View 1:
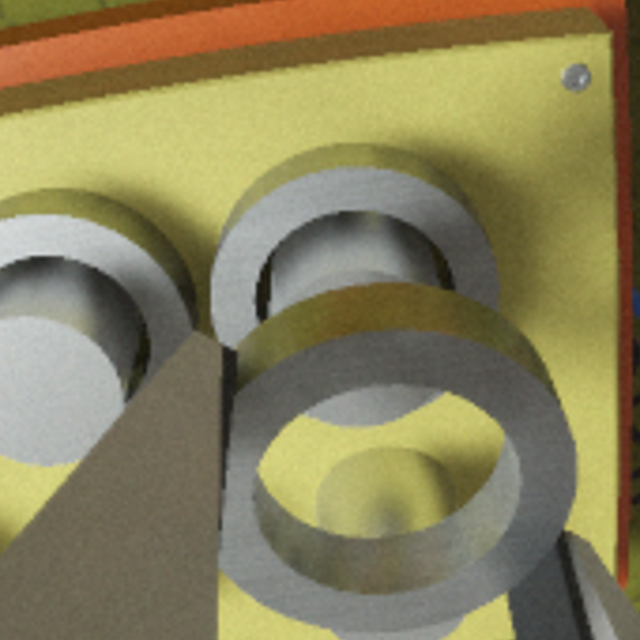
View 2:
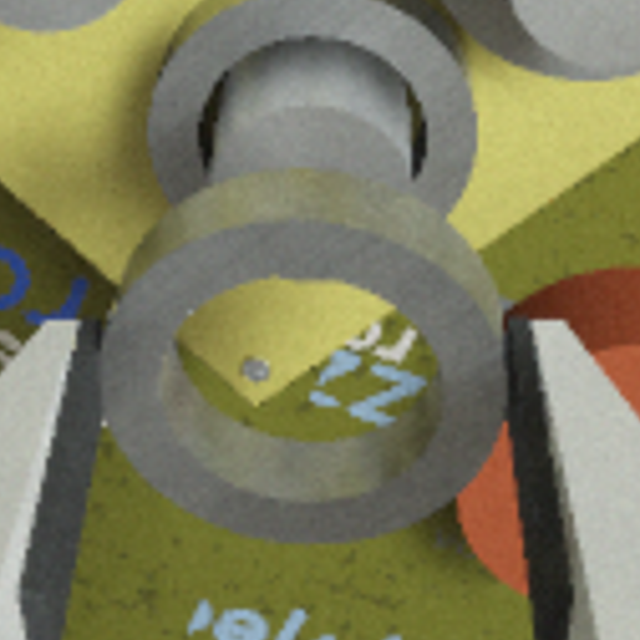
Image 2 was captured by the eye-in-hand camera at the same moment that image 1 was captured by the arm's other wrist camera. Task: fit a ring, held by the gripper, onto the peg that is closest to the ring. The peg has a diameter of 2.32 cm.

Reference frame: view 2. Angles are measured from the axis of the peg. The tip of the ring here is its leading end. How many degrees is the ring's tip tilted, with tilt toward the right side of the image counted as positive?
3°
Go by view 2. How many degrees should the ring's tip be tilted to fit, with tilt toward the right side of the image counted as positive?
-3°
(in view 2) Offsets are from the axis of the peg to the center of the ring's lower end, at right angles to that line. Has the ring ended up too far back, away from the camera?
Yes
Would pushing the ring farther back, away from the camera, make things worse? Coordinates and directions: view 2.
Yes
